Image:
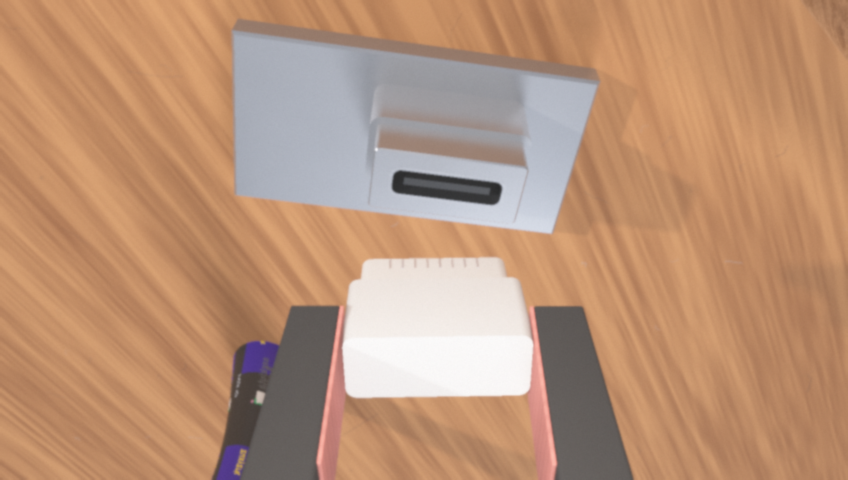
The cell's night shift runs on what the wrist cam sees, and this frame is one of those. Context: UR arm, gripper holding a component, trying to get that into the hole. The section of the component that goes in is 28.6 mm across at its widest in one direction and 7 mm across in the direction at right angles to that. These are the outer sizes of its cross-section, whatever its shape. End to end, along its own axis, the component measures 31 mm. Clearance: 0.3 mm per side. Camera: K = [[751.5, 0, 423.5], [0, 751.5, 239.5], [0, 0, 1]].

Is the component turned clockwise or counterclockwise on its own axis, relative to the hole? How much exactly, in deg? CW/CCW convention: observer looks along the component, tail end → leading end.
Counterclockwise, 9 degrees
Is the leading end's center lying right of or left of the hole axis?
Left
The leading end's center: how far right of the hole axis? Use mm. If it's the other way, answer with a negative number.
-3.2
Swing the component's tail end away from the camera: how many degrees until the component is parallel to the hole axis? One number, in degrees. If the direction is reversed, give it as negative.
9
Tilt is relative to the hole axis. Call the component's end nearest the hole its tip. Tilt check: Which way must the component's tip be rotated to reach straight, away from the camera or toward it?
The tip must be rotated 9° toward the camera.
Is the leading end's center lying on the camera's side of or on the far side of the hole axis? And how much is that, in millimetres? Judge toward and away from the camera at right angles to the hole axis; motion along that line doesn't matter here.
Camera's side, 12.1 mm
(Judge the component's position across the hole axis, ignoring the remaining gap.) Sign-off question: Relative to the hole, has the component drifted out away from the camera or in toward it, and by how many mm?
In toward the camera, 12.1 mm
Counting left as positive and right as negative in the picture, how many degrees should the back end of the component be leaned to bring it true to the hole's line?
2°
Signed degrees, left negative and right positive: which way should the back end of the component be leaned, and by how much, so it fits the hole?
-2°
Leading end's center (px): [433, 272]
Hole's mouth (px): [446, 187]
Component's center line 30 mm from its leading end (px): [437, 364]
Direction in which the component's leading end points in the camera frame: [-0.01, -0.48, 0.88]
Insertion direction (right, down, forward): [0.01, -0.61, 0.79]
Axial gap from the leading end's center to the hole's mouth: 48.7 mm
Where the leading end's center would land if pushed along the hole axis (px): [434, 148]
